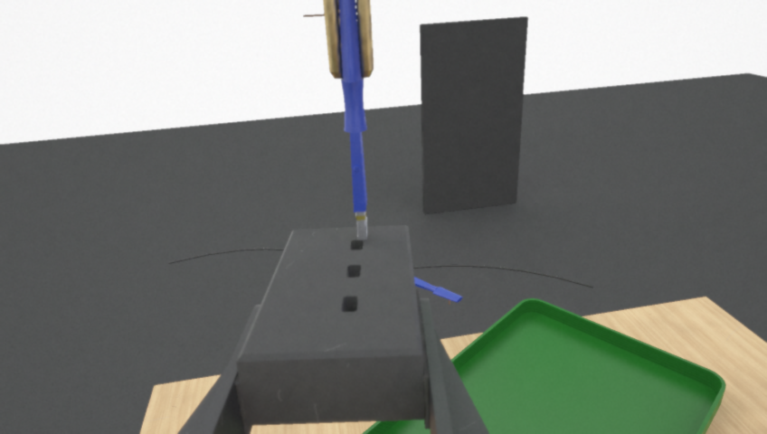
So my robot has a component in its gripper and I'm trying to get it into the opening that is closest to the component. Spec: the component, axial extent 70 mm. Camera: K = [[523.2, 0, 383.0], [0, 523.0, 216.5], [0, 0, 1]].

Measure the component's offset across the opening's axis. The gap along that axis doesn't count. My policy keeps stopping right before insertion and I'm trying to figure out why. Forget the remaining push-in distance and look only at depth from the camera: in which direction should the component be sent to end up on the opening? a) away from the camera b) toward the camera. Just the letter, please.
b
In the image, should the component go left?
Yes
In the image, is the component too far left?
No
